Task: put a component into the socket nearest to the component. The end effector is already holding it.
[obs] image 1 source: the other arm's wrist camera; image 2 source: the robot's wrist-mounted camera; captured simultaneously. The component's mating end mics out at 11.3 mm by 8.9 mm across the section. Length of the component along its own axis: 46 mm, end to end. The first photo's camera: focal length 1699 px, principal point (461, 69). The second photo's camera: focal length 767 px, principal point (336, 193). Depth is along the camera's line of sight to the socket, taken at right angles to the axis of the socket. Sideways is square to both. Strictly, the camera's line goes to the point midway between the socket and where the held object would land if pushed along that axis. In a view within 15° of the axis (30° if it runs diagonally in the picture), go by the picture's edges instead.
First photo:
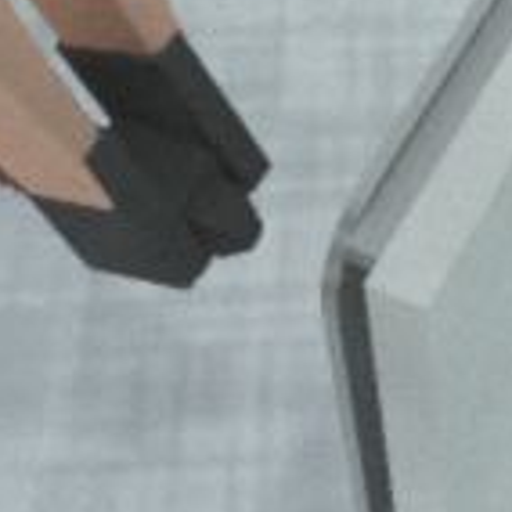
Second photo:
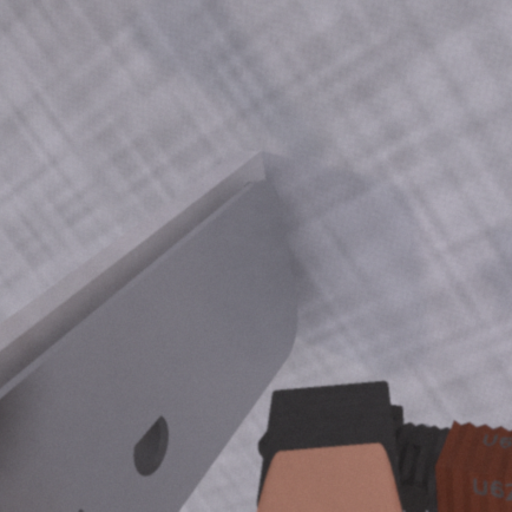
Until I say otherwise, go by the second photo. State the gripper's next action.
Turn the component 6 degrees anticlockwise, as seen from its tail end. Shift the component 3.7 mm toward the bottom of the picture and 8.0 mm away from the viewer. Then slide it straight in.
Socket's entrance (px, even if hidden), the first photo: (464, 277)
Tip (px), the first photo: (254, 236)
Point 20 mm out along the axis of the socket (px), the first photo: (336, 226)
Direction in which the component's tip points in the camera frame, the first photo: [0.90, 0.32, -0.30]
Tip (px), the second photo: (263, 441)
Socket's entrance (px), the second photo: (151, 444)
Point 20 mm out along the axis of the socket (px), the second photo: (239, 459)
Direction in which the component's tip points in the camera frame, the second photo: [-0.93, -0.02, 0.36]
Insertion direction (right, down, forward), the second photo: [-0.93, -0.02, 0.36]
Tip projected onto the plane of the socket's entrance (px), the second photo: (133, 422)
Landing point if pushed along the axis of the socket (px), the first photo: (436, 310)

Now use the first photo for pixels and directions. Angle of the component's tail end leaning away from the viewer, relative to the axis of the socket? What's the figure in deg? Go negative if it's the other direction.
0
